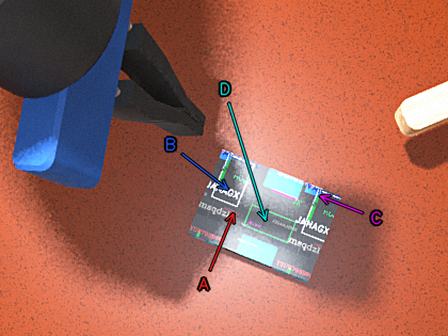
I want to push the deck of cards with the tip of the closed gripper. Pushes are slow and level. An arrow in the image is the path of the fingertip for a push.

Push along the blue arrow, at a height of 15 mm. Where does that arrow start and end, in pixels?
From (182, 153) to (227, 188)

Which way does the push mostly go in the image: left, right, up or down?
right

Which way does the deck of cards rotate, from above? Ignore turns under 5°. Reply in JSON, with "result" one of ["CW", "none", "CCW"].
{"result": "none"}
